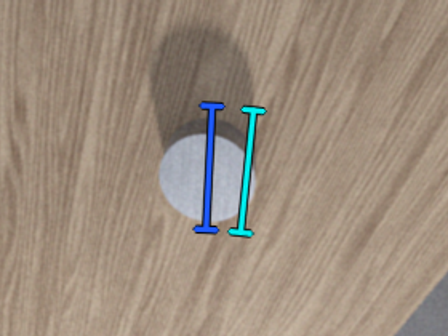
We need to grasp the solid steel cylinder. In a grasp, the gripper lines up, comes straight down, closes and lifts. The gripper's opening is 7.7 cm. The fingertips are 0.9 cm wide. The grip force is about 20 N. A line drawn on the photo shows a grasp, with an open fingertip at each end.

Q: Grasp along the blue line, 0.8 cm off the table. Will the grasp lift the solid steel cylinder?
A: Yes
